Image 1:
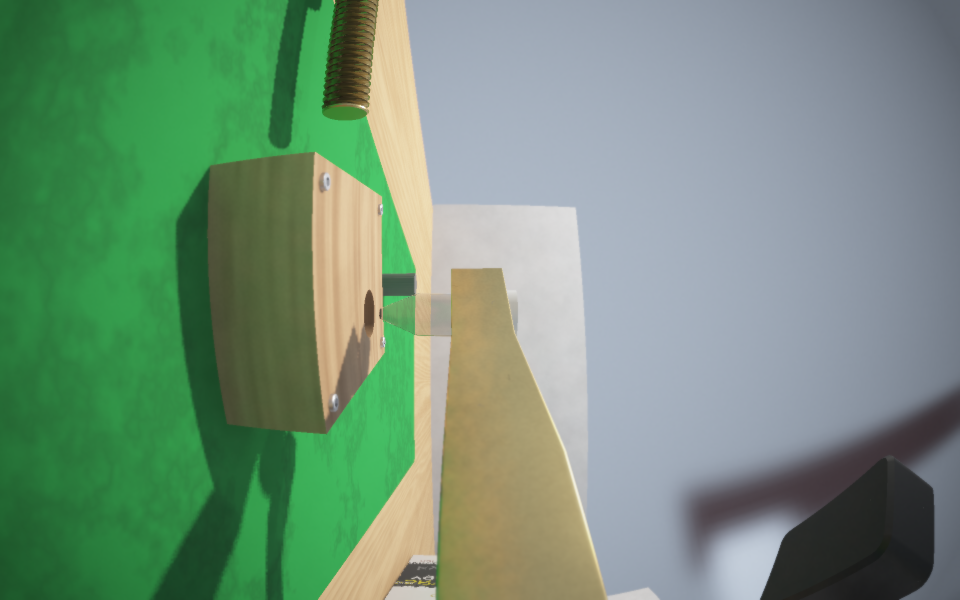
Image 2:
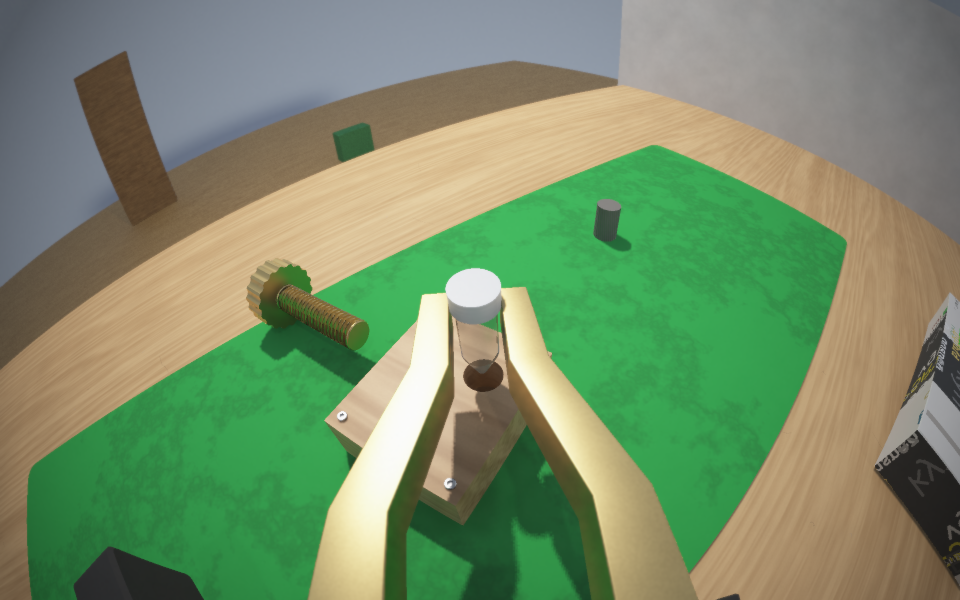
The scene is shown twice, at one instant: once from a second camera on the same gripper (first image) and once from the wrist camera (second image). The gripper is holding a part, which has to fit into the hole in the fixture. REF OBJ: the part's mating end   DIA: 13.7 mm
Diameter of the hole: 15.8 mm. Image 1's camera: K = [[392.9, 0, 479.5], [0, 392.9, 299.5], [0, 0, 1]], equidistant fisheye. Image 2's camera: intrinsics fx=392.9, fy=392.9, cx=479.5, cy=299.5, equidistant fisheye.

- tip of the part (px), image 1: [380, 313]
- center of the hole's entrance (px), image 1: [369, 313]
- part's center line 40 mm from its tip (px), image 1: [503, 316]
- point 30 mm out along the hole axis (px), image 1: [460, 313]
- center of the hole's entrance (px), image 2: [483, 375]
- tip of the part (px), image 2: [482, 369]
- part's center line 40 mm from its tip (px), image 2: [474, 295]
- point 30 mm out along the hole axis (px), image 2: [479, 321]
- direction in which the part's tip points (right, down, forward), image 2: [0.07, 0.69, 0.72]
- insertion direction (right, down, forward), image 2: [0.05, 0.73, 0.68]
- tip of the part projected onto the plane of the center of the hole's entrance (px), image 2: [482, 375]
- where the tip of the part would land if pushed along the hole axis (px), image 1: [369, 313]
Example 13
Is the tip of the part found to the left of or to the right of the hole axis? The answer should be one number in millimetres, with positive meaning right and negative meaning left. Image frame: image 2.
0
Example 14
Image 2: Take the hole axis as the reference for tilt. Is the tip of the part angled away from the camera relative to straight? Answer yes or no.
yes
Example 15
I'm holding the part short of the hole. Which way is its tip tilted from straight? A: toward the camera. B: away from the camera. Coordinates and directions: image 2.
B
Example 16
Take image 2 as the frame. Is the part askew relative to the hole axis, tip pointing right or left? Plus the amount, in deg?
right, 1°
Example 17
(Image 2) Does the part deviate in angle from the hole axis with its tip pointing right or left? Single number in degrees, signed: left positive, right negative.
-1
